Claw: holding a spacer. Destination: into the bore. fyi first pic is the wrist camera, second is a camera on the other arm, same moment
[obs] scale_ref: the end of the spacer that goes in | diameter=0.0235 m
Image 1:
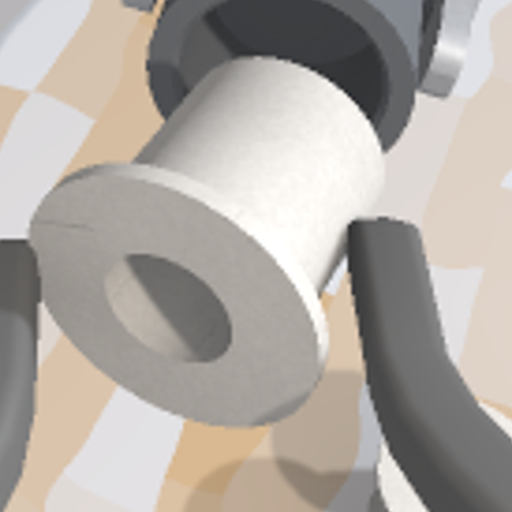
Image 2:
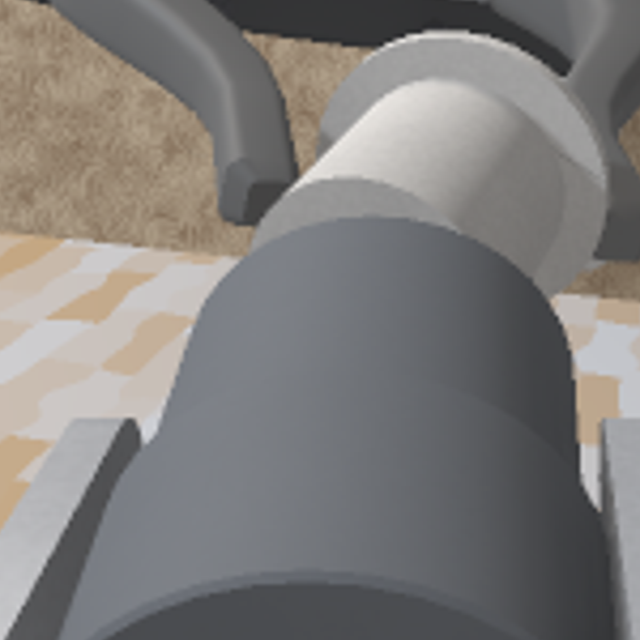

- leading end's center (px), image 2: [368, 298]
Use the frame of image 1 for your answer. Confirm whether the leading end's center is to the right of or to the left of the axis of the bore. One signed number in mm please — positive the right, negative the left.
2.1
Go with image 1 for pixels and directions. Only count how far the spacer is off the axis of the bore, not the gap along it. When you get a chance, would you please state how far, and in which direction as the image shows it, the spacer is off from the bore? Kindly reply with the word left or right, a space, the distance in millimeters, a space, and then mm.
right 2.1 mm
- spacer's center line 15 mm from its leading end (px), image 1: [223, 233]
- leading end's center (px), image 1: [284, 148]
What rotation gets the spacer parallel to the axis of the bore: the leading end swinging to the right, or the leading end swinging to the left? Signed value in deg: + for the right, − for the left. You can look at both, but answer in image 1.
-17
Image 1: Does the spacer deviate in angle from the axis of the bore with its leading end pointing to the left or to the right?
right
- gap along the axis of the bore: 11.8 mm
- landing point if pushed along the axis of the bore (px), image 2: [355, 378]
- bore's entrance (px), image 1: [279, 83]
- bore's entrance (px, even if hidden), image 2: [381, 384]
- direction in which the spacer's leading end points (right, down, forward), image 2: [-0.28, 0.38, -0.88]
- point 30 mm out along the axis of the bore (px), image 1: [238, 264]
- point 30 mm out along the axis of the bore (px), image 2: [404, 204]
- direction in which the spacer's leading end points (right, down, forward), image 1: [0.45, -0.66, 0.60]
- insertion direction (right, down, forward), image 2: [0.00, 0.45, -0.89]
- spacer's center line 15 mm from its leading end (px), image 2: [425, 224]
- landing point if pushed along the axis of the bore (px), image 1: [297, 83]
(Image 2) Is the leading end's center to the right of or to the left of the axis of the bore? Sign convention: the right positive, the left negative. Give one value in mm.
-2.1
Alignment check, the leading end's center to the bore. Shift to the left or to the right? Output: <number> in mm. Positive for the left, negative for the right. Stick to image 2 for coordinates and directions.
-2.1
